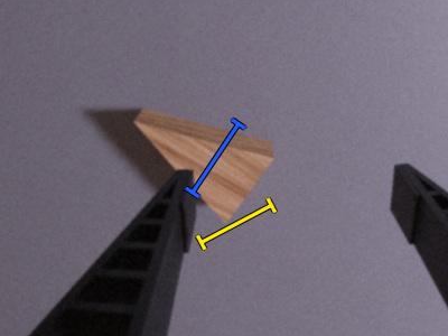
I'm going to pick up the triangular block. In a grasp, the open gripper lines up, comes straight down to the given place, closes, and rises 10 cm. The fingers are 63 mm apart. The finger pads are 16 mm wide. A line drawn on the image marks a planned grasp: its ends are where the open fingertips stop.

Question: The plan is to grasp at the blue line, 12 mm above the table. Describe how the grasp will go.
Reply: It's held firmly, and lifts cleanly.
